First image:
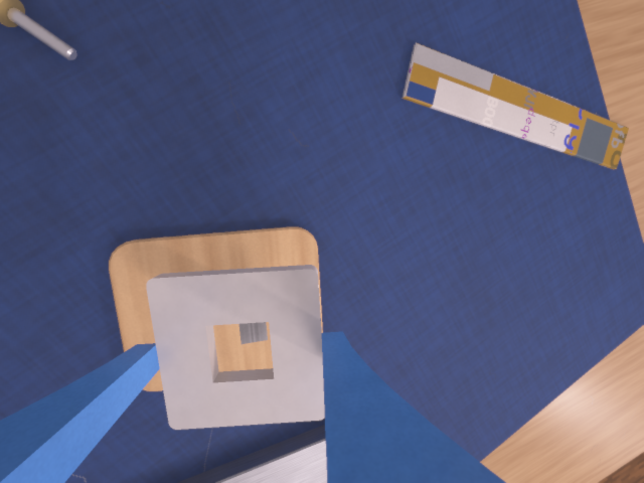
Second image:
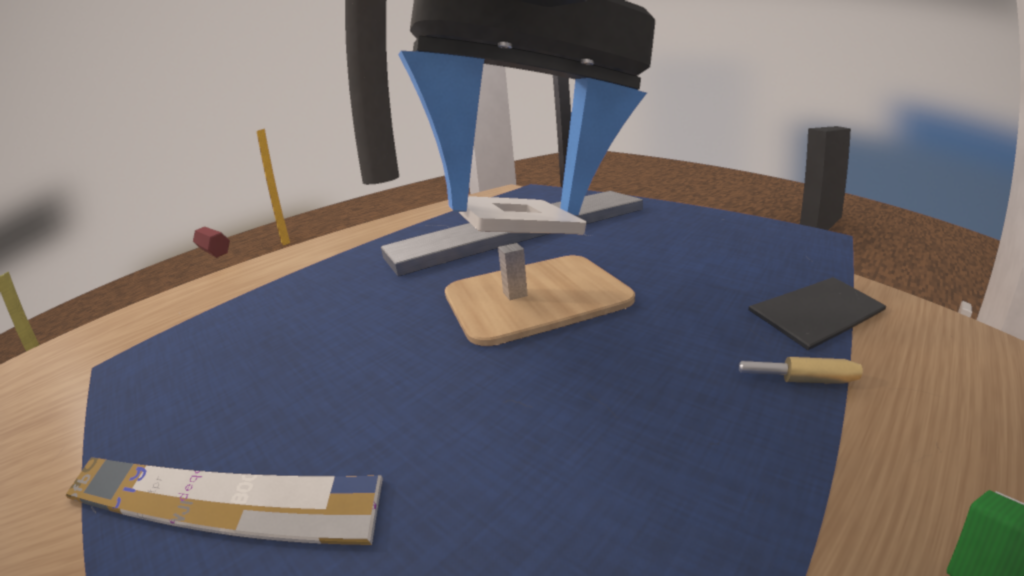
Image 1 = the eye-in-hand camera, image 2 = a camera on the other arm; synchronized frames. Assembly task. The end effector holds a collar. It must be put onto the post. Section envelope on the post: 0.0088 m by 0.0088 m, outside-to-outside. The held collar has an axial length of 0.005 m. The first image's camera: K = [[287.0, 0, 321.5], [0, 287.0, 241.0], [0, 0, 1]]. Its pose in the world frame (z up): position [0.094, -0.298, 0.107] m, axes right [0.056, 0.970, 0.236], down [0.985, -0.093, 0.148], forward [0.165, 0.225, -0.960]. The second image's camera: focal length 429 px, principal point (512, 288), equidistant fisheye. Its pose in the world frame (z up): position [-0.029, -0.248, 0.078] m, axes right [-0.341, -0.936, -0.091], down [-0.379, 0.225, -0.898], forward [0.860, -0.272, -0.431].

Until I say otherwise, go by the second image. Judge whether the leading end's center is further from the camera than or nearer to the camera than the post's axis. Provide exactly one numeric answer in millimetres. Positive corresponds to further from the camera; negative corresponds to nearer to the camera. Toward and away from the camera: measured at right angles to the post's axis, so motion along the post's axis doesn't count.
-1.8
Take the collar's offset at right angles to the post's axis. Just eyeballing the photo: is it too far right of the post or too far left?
It's too far right.
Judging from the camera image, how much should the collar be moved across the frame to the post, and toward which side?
2.9 mm toward the left
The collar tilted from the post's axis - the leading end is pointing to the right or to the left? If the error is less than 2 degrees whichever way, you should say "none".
left
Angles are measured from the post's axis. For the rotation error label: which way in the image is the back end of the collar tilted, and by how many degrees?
Right, 12°
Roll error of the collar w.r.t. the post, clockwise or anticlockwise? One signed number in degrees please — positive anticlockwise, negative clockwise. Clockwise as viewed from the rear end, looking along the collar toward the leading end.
0
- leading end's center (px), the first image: (244, 343)
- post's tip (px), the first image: (253, 330)
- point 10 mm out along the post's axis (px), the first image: (253, 344)
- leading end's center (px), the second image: (514, 219)
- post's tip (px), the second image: (510, 248)
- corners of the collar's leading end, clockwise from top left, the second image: (452, 206), (541, 210), (586, 234), (478, 231)
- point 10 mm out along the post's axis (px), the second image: (508, 226)
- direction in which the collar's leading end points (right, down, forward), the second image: [-0.11, 0.93, 0.36]
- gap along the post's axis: 13.4 mm
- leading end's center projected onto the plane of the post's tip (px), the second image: (517, 248)
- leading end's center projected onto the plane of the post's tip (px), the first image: (245, 323)
